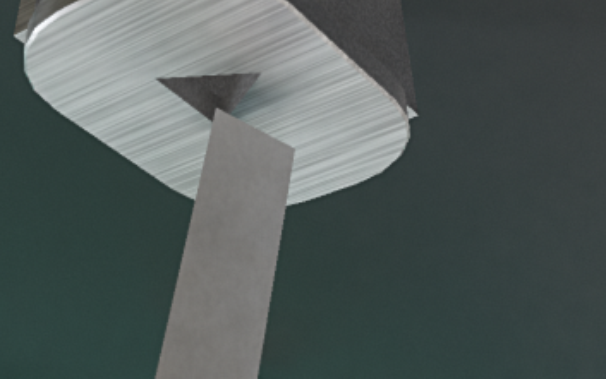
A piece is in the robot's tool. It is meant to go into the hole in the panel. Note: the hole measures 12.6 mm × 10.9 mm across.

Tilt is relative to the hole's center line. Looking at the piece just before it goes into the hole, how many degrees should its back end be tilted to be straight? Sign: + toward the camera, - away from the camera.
+7°
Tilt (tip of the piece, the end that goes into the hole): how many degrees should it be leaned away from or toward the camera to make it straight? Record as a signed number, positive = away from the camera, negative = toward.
7°
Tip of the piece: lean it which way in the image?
Left
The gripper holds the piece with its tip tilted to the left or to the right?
The tip is tilted to the right.
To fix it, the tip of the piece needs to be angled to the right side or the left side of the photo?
It needs to be angled to the left side.
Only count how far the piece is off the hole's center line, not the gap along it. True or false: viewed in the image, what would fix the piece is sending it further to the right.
False
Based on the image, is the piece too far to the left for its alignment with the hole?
No
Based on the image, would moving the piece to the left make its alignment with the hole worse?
No
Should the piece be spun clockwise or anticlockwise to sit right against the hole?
anticlockwise
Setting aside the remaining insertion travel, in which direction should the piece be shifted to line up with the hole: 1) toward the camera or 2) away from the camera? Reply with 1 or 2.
1
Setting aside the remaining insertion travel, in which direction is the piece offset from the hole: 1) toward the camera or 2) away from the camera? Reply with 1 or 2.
2
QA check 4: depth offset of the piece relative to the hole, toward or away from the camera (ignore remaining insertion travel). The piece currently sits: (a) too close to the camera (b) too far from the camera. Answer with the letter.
b
